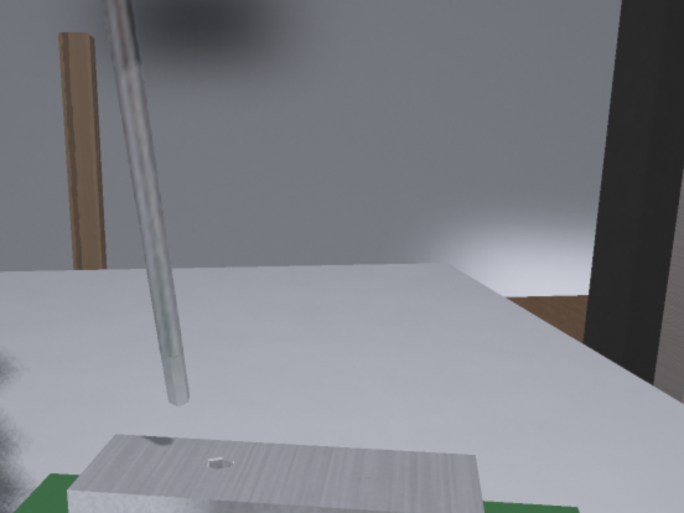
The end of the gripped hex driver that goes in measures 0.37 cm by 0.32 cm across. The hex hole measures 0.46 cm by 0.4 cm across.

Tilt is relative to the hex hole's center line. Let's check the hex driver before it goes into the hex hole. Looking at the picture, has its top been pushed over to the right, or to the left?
Left
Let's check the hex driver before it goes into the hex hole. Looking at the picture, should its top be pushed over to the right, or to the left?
Right
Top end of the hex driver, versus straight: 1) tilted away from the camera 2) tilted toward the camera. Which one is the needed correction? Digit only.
1
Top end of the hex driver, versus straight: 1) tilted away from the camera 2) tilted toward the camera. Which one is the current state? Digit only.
2
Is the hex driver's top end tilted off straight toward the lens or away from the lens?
Toward the lens, 20 degrees.
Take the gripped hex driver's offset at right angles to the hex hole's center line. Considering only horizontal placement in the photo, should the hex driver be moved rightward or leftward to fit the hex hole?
It should be moved rightward.
